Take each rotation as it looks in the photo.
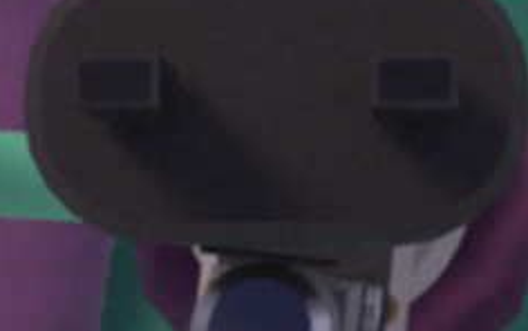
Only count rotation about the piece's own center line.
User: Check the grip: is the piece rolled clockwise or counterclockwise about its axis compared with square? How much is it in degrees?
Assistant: 7° counterclockwise
